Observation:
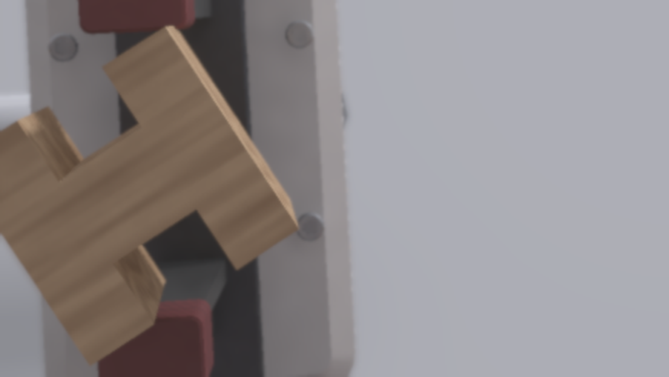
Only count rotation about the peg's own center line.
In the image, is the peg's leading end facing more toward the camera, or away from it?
toward

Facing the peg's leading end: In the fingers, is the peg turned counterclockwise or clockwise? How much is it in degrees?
counterclockwise, 30°
